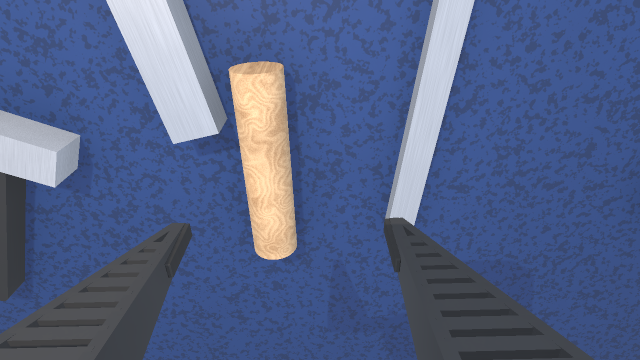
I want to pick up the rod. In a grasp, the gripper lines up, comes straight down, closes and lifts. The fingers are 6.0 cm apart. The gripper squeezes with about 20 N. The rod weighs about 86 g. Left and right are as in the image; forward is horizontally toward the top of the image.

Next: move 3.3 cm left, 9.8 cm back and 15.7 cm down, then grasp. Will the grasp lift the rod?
Yes

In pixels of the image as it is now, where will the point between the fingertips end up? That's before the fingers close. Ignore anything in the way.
[262, 208]

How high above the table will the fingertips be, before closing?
1.5 cm
